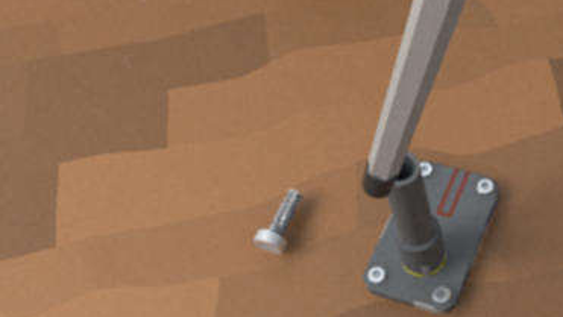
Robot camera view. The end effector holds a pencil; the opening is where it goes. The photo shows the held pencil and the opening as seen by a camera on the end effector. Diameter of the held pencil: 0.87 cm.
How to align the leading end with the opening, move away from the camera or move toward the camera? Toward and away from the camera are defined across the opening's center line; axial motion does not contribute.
away
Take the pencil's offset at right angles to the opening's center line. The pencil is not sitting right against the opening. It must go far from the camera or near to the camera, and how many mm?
Far from the camera, by 9.8 mm.
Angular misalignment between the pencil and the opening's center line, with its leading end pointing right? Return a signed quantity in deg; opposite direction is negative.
-14
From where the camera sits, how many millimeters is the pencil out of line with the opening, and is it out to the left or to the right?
7.6 mm, to the left
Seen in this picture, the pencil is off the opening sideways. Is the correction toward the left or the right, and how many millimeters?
Toward the right, 7.6 mm
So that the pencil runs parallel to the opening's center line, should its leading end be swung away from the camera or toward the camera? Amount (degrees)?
toward, 14°
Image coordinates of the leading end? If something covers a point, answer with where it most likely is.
x=377, y=185
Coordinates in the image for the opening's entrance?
x=399, y=167
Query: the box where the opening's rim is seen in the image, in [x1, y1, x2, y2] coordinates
[383, 154, 415, 181]
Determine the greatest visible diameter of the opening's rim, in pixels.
32 px
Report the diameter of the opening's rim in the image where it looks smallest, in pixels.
26 px
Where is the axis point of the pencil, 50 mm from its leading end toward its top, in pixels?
x=405, y=101
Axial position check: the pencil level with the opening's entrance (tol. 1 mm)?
no
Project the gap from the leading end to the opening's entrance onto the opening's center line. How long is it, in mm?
9.1 mm
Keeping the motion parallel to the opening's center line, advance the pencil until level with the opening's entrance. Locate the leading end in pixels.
x=382, y=202
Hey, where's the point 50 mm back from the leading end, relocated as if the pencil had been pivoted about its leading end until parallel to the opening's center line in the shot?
x=337, y=67
